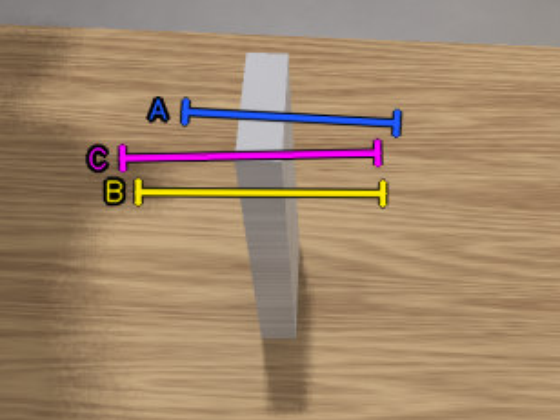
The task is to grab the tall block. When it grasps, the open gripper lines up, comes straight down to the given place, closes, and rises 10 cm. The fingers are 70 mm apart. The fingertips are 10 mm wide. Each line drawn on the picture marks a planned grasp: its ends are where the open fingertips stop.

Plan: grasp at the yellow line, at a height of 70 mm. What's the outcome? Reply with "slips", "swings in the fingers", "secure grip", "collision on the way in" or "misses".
secure grip
